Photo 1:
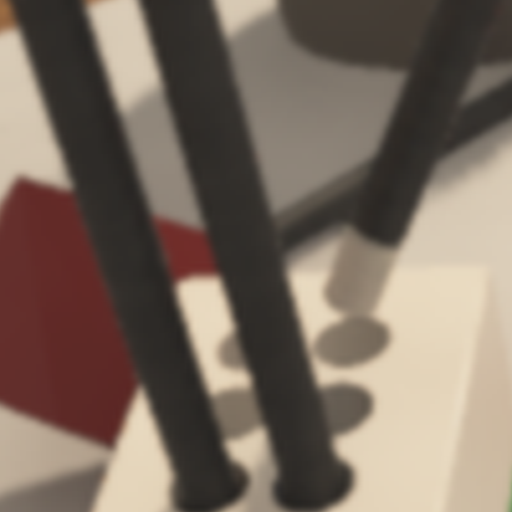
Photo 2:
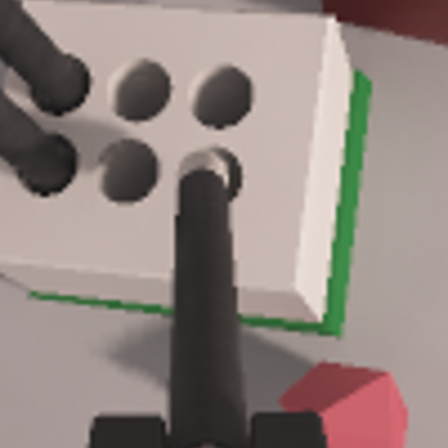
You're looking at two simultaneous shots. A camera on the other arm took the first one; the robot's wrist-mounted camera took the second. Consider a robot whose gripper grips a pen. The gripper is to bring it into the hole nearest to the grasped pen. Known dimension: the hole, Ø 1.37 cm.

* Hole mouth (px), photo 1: x=351, y=341
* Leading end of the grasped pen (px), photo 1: x=347, y=305
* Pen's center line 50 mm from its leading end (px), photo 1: x=454, y=38
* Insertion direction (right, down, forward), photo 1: [0.15, 0.67, 0.73]
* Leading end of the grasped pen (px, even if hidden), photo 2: x=202, y=173
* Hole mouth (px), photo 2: x=209, y=178
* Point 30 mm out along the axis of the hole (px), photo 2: x=179, y=139
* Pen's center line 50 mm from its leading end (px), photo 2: x=203, y=252
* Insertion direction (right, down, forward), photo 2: [0.20, 0.21, 0.96]
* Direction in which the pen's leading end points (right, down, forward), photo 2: [0.01, -0.30, 0.96]
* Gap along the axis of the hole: 0.008 m
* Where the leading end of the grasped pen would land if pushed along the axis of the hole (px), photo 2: x=209, y=182
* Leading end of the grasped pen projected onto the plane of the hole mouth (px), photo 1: x=356, y=341

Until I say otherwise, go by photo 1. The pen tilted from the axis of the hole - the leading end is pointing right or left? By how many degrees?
Left, 31°

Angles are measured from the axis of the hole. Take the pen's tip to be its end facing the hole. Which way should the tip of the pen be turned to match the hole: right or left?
Right

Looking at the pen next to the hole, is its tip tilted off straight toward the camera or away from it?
Its tip is tilted off toward the camera.
